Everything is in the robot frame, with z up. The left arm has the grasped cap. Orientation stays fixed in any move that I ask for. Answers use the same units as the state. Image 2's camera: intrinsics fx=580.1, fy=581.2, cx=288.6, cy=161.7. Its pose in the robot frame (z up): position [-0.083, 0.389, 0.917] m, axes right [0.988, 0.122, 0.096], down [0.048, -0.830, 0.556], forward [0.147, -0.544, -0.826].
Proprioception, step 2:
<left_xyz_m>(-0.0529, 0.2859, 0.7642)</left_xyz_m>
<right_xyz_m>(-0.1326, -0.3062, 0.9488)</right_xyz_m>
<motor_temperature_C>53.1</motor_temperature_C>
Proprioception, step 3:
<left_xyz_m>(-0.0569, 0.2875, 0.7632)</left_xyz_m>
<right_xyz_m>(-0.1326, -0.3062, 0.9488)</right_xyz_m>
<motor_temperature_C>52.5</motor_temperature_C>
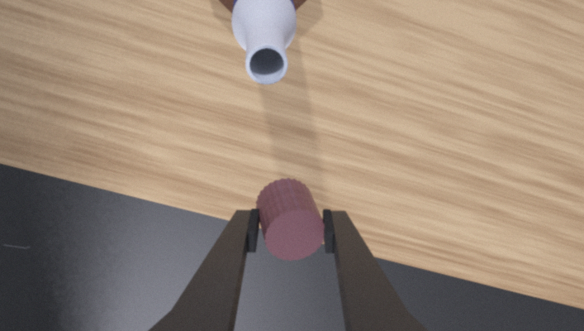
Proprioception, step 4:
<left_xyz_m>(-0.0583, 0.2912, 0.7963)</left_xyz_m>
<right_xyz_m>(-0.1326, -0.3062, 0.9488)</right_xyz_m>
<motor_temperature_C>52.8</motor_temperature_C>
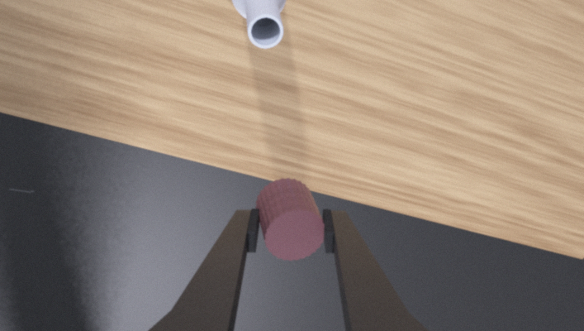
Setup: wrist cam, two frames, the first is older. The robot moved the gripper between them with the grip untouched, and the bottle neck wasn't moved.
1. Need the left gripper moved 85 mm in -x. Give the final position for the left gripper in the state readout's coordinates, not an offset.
(-0.1433, 0.2912, 0.7963)
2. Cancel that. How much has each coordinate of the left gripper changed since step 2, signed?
(-0.0054, 0.0053, 0.0321)
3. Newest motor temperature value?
52.8 C
